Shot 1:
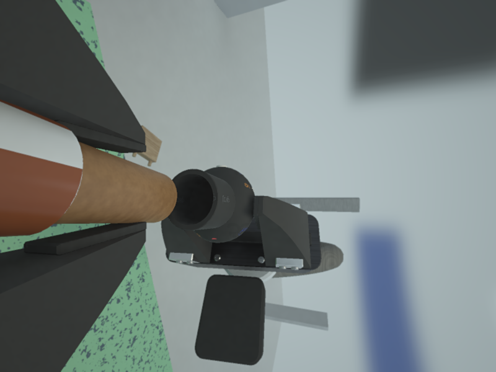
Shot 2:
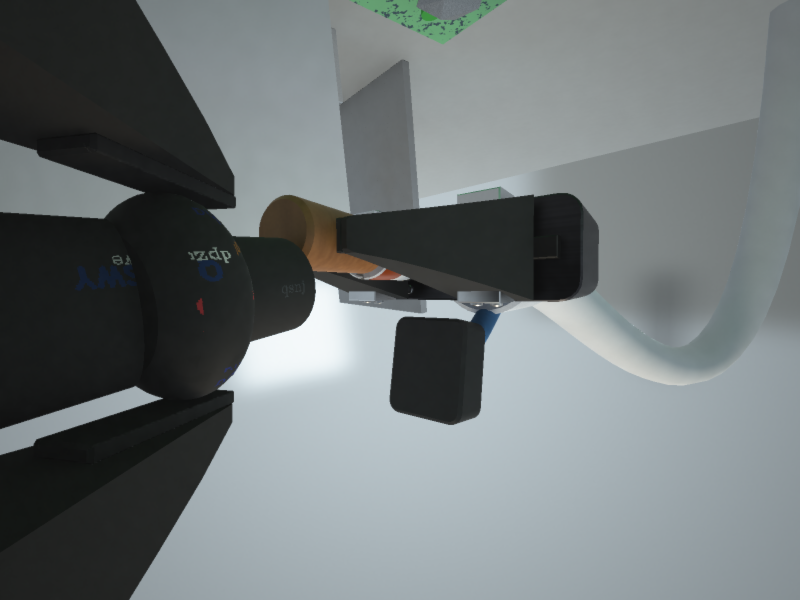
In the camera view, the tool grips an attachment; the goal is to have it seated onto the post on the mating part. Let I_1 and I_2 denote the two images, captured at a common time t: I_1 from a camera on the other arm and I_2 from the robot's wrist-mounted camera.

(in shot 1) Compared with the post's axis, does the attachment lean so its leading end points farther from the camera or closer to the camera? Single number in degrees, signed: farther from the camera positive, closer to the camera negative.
5

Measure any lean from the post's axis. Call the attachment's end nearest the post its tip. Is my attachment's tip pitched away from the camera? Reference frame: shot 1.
Yes.

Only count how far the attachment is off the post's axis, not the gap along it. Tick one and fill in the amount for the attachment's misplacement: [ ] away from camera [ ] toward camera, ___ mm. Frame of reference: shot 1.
Toward camera, 13 mm

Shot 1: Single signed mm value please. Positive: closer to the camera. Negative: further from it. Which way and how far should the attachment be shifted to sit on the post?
-13

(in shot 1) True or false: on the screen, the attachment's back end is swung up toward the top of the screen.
True

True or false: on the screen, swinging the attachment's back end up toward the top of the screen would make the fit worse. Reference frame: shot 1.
True

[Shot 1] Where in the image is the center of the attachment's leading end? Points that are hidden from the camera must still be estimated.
(189, 198)

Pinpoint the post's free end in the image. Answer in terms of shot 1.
(155, 197)

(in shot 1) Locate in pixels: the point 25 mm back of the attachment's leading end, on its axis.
(217, 203)

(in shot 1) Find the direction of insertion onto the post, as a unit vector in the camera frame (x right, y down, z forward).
[-0.19, -0.17, -0.97]

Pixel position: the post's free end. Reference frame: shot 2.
(281, 231)

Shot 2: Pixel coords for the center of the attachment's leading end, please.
(280, 284)

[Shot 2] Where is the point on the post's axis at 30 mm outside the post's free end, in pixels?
(152, 208)

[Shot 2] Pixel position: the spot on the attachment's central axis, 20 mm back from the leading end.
(204, 294)

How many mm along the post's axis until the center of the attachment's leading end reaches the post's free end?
1 mm

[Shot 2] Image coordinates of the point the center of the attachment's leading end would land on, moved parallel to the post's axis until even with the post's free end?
(284, 284)

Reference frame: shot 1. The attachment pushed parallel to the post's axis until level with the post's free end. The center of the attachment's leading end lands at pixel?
(188, 198)

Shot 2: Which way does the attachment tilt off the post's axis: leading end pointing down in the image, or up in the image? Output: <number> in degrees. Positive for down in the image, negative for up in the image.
-5

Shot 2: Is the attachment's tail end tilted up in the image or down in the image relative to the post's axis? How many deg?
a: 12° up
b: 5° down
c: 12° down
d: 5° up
b

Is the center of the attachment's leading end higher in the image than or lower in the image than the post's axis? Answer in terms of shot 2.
Lower

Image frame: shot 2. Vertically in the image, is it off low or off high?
Low
